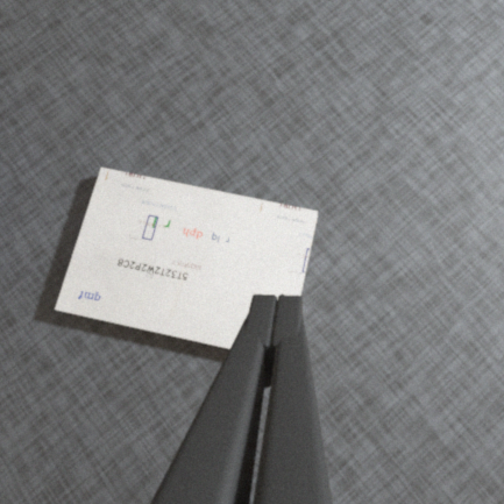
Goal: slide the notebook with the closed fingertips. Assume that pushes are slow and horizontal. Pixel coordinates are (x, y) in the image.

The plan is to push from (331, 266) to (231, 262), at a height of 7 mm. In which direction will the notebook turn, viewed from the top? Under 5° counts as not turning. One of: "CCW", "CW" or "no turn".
no turn
